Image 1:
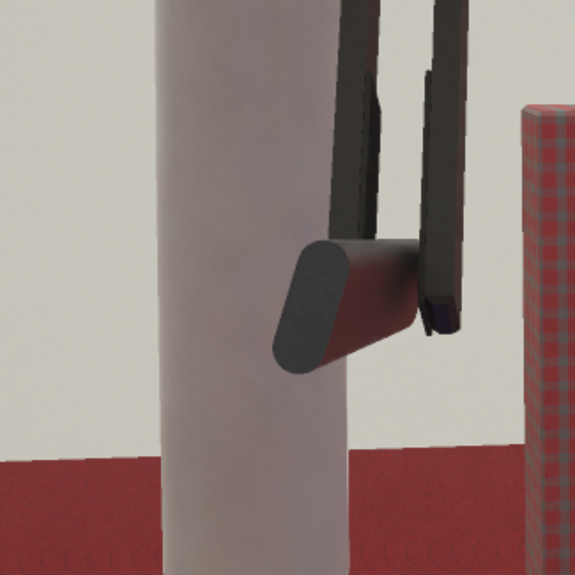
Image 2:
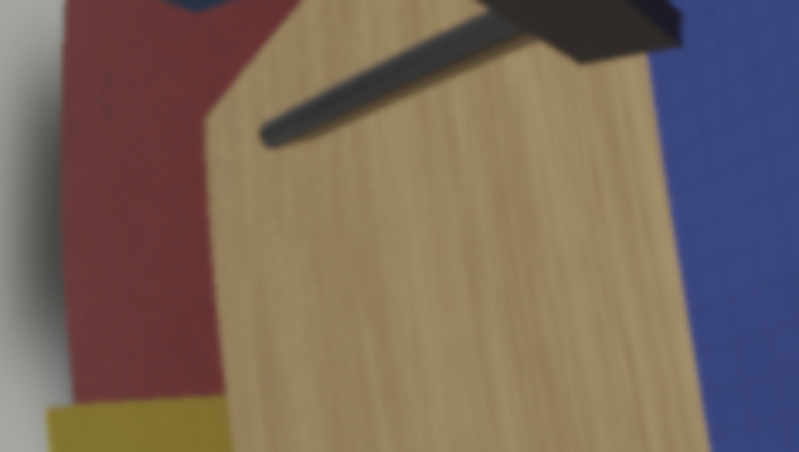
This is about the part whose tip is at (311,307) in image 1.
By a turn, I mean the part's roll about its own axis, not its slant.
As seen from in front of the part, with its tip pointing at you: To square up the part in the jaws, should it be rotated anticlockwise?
yes
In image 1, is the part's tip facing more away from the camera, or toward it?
toward
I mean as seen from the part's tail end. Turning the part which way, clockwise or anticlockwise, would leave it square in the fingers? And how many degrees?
clockwise, 17°
